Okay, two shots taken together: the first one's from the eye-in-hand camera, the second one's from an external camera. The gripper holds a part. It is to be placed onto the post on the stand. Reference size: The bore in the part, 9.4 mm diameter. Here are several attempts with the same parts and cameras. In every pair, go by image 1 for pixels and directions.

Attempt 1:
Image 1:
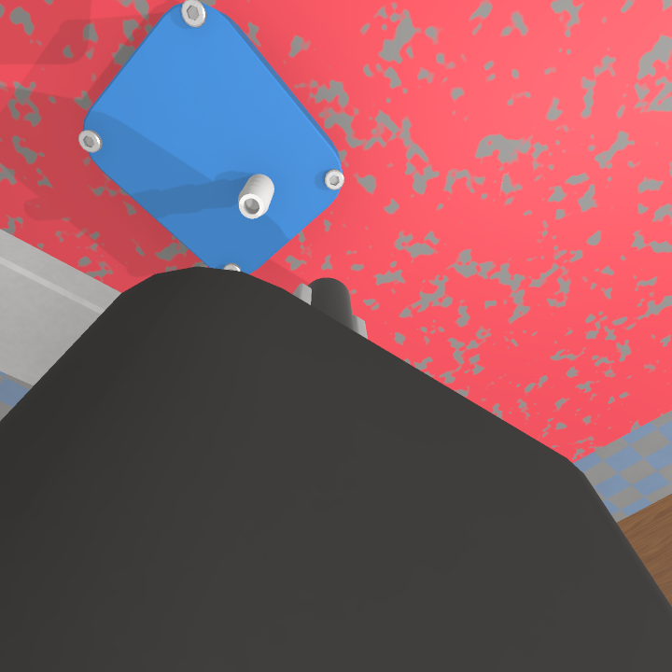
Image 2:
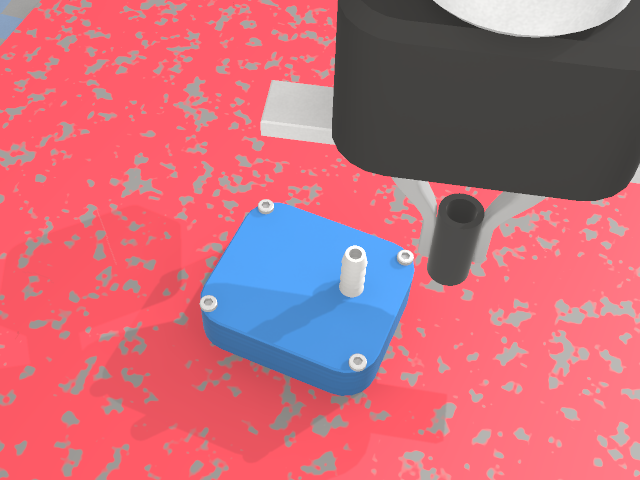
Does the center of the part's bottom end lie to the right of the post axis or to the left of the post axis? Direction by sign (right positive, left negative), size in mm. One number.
25.2
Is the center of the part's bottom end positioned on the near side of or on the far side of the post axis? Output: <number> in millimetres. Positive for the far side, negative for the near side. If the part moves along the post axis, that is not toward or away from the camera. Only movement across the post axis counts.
19.2
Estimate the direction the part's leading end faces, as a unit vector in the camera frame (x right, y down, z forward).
[-0.02, -0.50, 0.87]

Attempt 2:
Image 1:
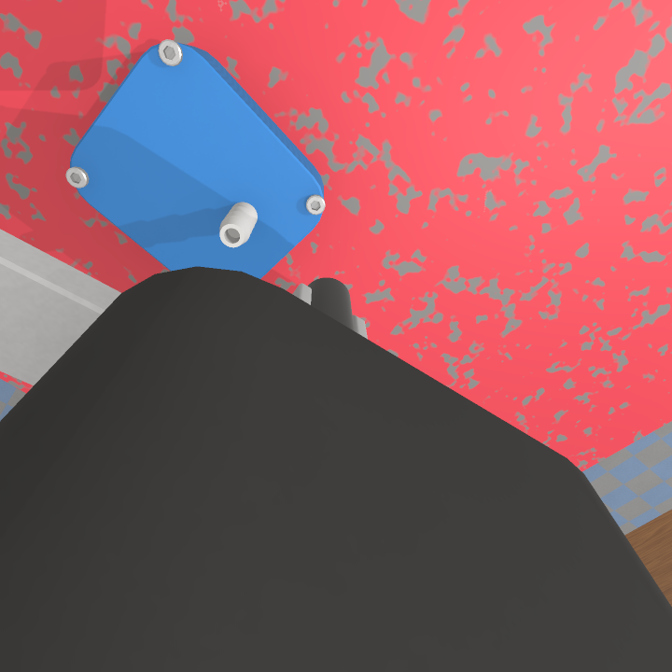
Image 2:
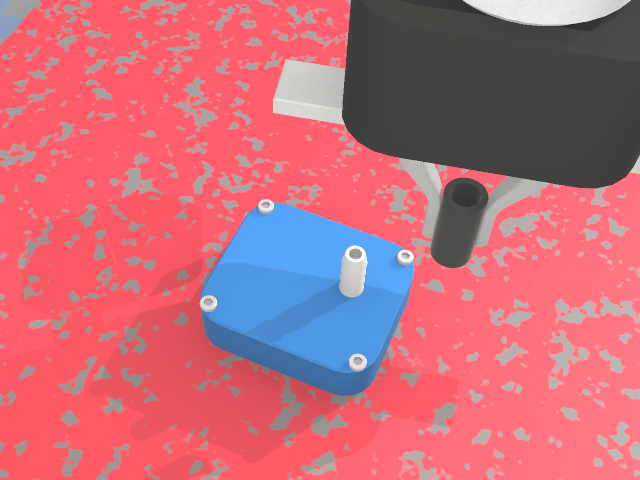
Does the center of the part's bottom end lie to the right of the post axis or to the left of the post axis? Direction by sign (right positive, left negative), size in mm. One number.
30.2
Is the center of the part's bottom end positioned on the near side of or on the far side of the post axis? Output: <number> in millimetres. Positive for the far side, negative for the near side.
8.3
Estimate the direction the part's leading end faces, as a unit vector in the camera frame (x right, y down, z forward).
[-0.02, -0.50, 0.87]

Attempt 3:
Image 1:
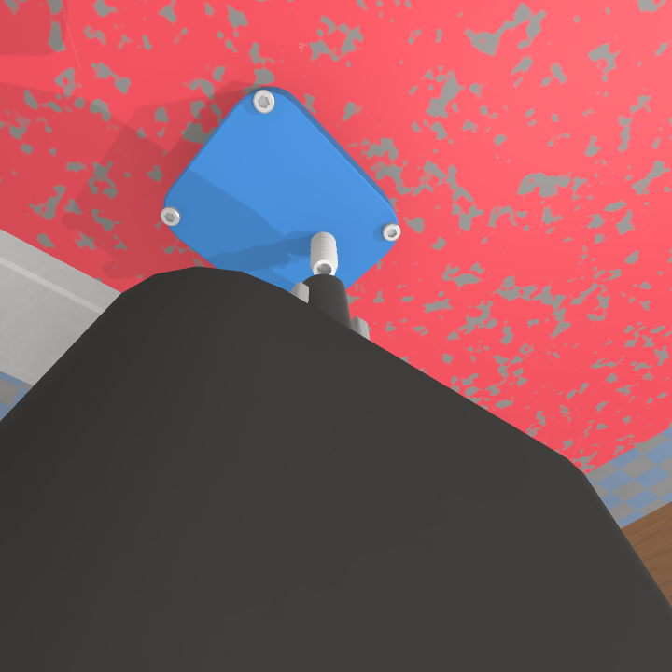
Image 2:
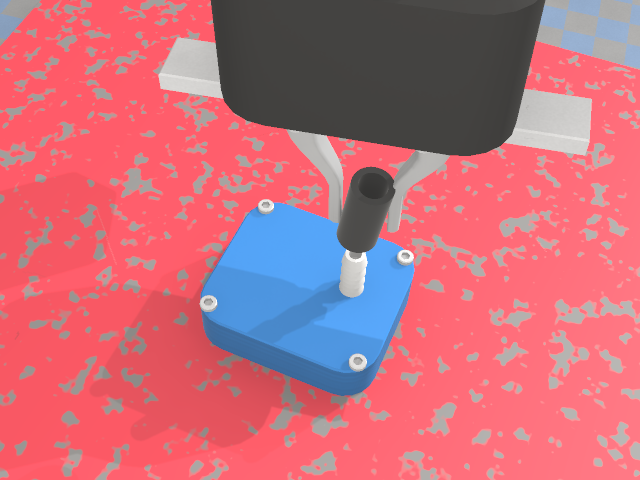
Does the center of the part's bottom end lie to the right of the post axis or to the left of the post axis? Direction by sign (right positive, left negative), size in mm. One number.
-0.9
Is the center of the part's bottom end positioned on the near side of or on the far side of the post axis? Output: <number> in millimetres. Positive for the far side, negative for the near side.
1.1
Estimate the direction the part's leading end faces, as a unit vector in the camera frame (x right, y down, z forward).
[-0.07, -0.65, 0.75]

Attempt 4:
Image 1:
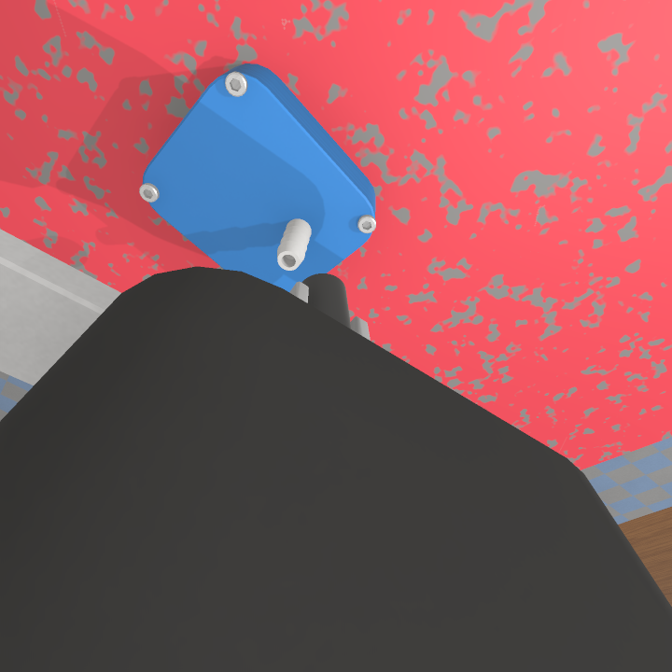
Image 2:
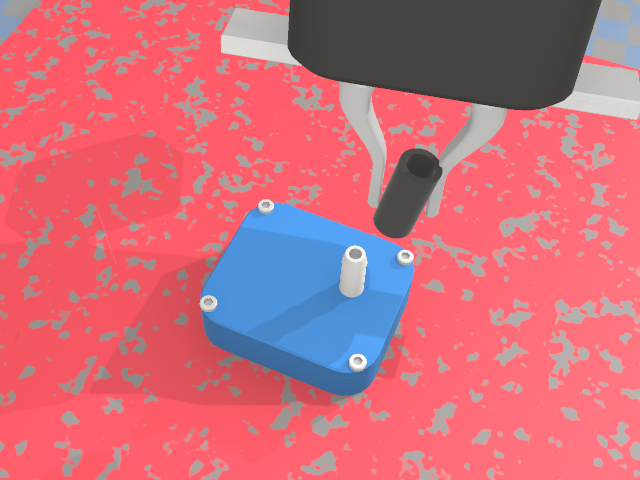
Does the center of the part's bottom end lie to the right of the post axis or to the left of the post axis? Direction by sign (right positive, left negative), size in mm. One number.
11.9
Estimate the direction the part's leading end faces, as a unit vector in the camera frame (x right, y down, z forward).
[-0.07, -0.70, 0.72]

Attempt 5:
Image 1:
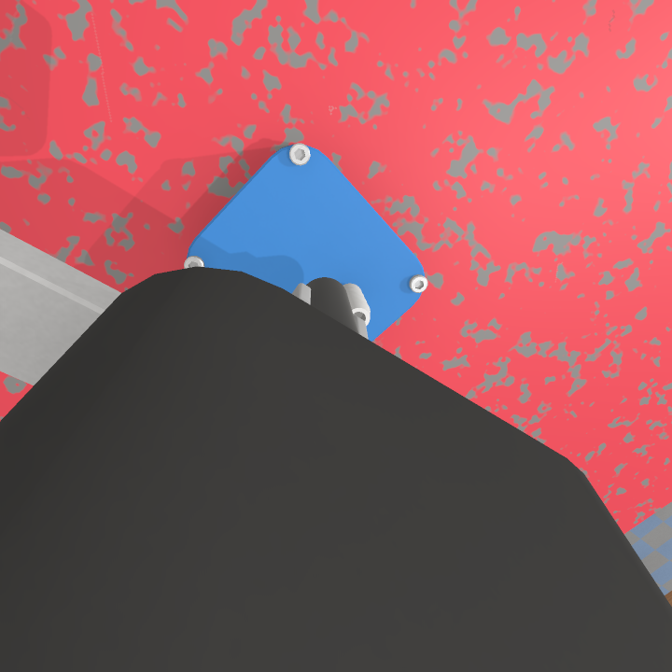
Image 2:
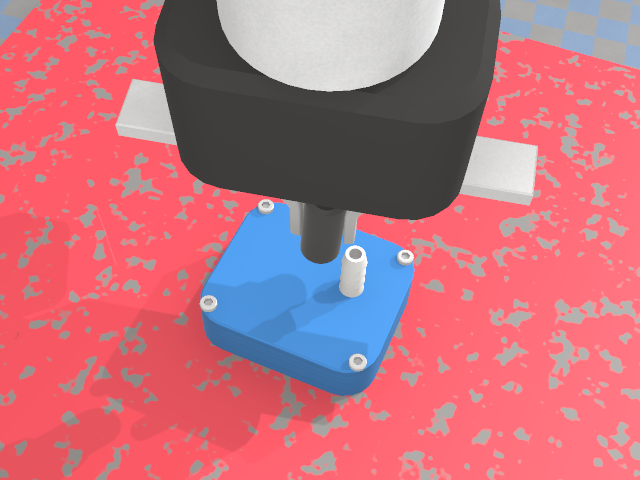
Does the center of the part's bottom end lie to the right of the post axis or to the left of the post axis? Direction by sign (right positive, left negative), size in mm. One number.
-7.9
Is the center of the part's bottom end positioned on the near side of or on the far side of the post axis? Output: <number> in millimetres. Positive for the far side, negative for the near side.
-9.5
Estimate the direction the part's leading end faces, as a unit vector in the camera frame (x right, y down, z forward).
[-0.09, -0.47, 0.88]

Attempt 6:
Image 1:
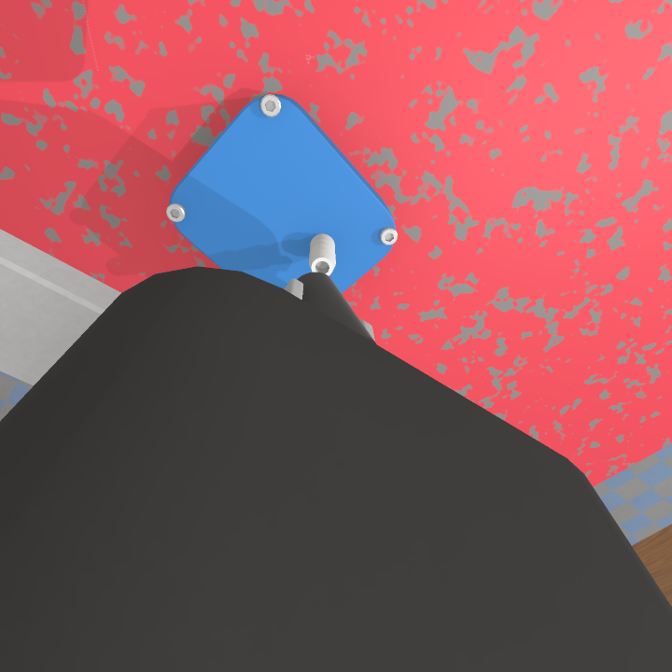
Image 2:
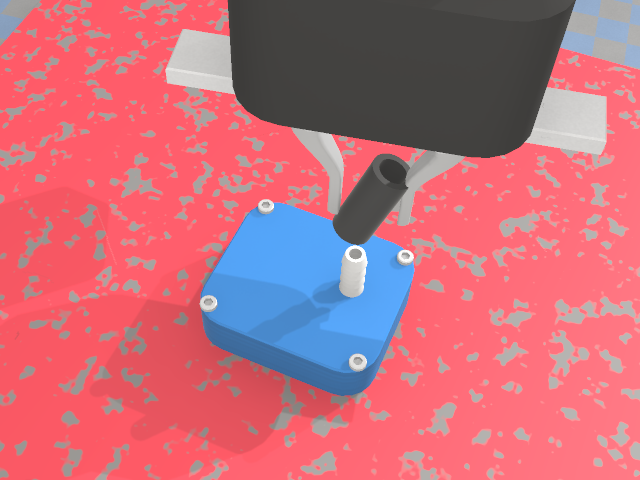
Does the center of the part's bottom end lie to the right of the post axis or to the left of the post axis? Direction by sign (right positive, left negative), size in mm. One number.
-3.0
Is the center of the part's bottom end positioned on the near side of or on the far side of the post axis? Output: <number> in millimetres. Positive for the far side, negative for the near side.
0.7
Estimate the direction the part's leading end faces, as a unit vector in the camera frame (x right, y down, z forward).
[-0.34, -0.57, 0.74]
